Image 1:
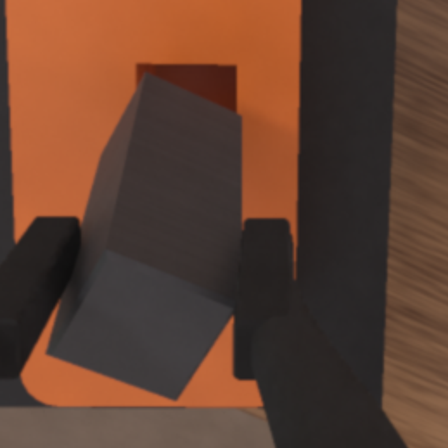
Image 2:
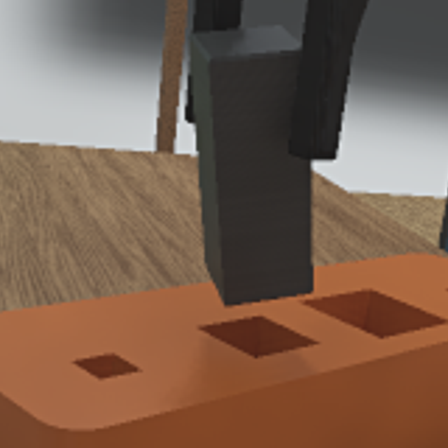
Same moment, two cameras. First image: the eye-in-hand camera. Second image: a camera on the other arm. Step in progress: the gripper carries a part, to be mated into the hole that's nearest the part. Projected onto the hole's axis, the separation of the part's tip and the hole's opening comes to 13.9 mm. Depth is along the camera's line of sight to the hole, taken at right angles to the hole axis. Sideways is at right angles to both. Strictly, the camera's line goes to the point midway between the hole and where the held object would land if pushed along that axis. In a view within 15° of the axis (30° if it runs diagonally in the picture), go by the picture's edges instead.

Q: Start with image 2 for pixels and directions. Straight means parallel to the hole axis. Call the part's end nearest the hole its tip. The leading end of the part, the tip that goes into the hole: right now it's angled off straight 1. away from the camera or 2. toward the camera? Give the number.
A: 1
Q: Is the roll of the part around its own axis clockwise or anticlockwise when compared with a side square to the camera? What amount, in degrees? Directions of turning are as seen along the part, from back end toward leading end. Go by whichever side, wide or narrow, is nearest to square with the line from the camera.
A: anticlockwise, 13.2°
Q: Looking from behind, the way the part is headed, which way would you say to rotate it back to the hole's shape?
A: Counterclockwise.
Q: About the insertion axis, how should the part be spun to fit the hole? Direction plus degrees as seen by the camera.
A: CCW 27.6°
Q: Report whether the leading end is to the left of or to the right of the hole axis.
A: left
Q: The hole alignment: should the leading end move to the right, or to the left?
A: right
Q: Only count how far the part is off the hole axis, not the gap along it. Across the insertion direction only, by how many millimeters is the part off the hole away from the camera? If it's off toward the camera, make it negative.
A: +0.7 mm
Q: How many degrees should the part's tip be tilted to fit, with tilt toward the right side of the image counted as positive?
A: -8.4°
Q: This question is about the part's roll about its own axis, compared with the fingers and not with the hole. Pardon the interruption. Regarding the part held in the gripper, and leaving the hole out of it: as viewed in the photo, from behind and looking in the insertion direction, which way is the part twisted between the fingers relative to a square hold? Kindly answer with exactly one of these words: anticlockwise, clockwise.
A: clockwise
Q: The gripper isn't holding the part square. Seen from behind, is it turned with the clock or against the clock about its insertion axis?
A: It's turned with the clock.
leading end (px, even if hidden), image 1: (171, 133)
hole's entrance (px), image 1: (186, 113)
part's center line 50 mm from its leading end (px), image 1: (147, 293)
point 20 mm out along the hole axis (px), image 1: (176, 138)
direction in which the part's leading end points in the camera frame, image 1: [-0.05, -0.41, 0.91]
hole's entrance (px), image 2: (258, 335)
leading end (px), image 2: (257, 281)
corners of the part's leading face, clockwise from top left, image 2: (209, 269), (286, 258), (308, 294), (227, 306)
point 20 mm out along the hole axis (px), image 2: (267, 259)
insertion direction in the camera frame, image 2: [-0.14, 0.92, 0.36]
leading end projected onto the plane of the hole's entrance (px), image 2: (251, 333)
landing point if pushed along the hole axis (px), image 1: (178, 116)
